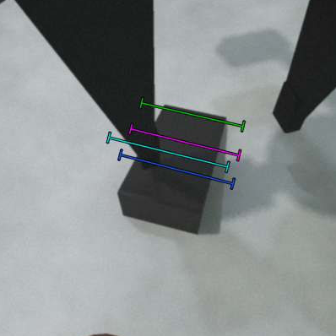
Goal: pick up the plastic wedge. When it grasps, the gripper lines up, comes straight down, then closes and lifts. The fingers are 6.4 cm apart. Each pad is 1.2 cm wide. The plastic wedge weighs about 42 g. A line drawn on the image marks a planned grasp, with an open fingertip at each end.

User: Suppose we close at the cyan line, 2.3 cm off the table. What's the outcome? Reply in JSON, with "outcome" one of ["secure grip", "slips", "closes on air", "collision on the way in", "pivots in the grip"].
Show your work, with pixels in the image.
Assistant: Open fingertips: (108, 137) and (227, 166)
Way in: clear.
Between the pads: nothing. They close 0.4 cm short of it.
Answer: {"outcome": "closes on air"}
